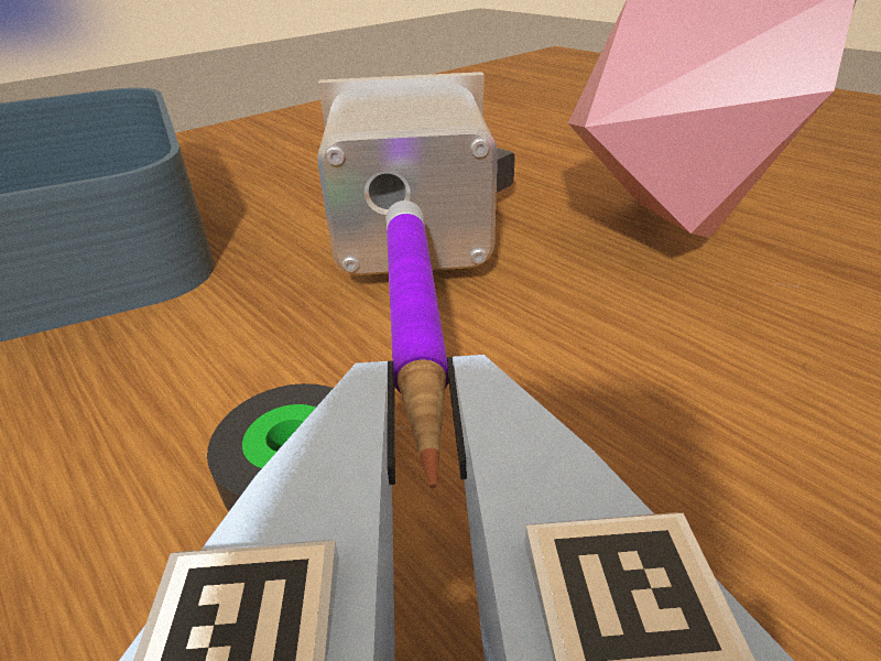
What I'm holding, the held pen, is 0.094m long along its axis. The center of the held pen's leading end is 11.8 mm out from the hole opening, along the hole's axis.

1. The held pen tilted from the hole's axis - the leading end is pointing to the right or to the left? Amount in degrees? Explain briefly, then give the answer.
Leading end at [404, 216]
50 mm back along its center line: [415, 317]
If it were straight, that would be at [411, 318]
The difference has a component of 4.1 px to the right
At about 4.77 px/mm, that's 4.1 / 4.77 = 0.9 mm
Its tail end leans asin(0.9 / 50) = 1° that way, so its leading end points to the left
Answer: Left, 1°
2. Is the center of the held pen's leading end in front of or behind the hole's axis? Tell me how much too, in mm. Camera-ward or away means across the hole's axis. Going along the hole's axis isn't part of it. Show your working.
Leading end at [404, 216], hole at [387, 193]
Gap along the axis ≈ 11.8 mm
Pushed straight in, it lands at [403, 199]
Its miss has a component of 6.7 px away from the viewer
Scale that way ≈ 3.2 px/mm
Offset = 6.7 / 3.2 = 2.1 mm
Answer: Behind, 2.1 mm
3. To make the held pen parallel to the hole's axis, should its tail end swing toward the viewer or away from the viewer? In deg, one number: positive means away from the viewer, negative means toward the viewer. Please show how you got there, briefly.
Leading end at [404, 216]
50 mm back along its center line: [415, 317]
If it were straight, that would be at [411, 318]
The difference has a component of 0.3 px toward the viewer
At about 3.92 px/mm, that's 0.3 / 3.92 = 0.1 mm
Its tail end leans asin(0.1 / 50) = 0° that way
Answer: 0
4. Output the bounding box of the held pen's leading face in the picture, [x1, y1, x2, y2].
[389, 202, 419, 230]
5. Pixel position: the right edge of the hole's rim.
[406, 192]
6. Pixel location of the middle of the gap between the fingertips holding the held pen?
[420, 367]
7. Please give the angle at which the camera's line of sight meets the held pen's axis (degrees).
25°
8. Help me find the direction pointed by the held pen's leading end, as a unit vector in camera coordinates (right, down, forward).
[-0.10, -0.58, 0.81]
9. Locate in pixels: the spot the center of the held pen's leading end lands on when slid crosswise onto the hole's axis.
[387, 209]
